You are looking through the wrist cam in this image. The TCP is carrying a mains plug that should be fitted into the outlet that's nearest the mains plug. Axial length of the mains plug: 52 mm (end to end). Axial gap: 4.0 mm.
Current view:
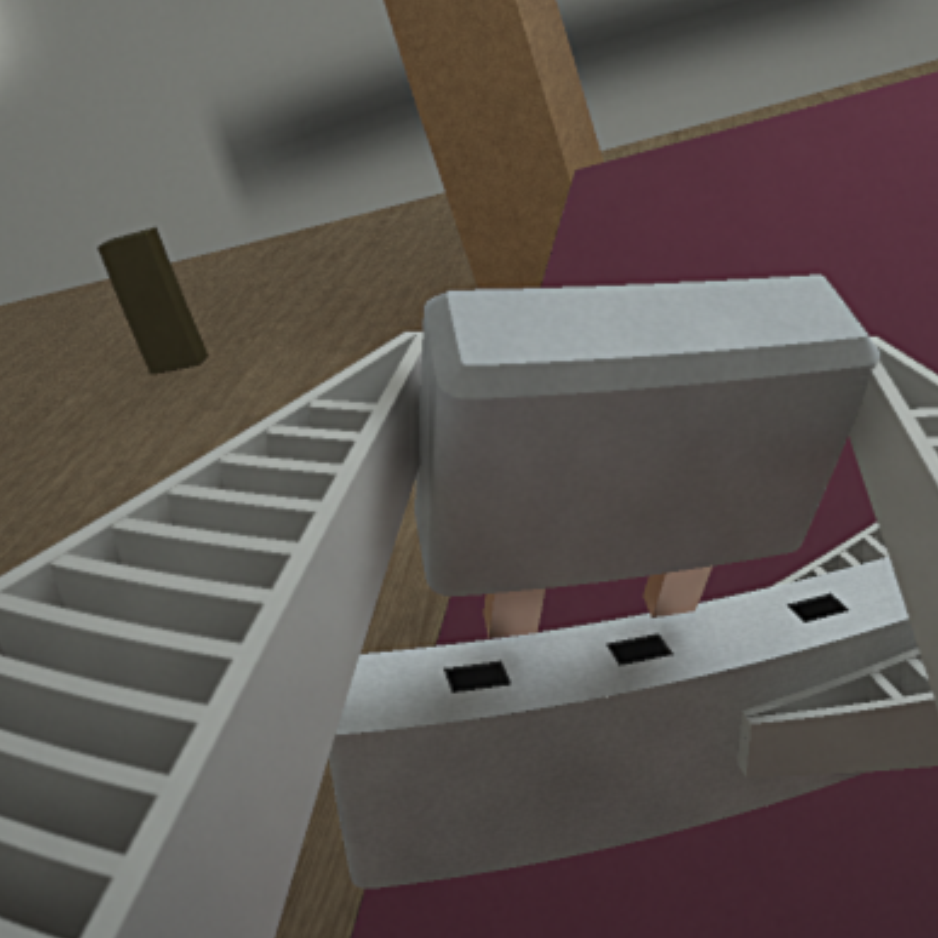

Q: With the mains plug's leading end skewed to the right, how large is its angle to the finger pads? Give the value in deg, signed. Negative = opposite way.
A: -8
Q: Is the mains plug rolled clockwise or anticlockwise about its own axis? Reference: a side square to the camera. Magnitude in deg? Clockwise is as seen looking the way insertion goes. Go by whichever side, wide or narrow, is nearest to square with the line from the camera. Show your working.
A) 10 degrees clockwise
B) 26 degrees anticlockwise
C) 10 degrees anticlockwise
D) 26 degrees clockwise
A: Across its leading end, its midline runs from (485, 628) to (689, 602)
Square to the camera, that would run from (488, 590) to (694, 639)
So it's rolled about 26° anticlockwise
So: B
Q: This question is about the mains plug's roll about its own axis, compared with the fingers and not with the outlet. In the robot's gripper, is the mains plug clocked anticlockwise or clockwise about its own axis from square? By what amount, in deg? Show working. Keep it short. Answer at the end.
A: Across its leading end, its midline runs from (485, 628) to (689, 602)
Square in the fingers, that would run from (484, 603) to (695, 625)
So it's rolled about 17° anticlockwise
So: Anticlockwise, 17 degrees
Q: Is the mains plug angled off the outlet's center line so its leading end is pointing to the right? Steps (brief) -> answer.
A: Leading end at (590, 616)
50 mm back along its center line: (659, 333)
If it were straight, that would be at (598, 259)
The difference has a component of 55.4 px to the right
At about 9.19 px/mm, that's 55.4 / 9.19 = 6.0 mm
Its tail end leans asin(6.0 / 50) = 7° that way, so its leading end points to the left
So: No
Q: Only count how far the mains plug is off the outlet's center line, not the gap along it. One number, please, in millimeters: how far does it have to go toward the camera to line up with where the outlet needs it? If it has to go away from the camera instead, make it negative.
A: +5.7 mm
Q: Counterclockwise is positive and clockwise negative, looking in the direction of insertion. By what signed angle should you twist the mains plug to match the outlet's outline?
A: +3°
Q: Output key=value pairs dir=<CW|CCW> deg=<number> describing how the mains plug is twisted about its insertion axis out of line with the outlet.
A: dir=CW deg=3
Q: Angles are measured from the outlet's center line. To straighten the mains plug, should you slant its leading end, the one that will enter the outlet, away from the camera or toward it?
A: toward
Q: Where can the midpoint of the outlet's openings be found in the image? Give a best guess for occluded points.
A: (560, 663)
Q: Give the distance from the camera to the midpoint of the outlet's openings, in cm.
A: 13.3 cm
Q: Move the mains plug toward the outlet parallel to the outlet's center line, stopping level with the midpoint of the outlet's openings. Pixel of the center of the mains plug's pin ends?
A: (590, 639)
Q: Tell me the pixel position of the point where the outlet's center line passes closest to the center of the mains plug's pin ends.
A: (560, 640)
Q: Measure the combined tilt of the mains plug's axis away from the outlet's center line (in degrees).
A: 21 degrees
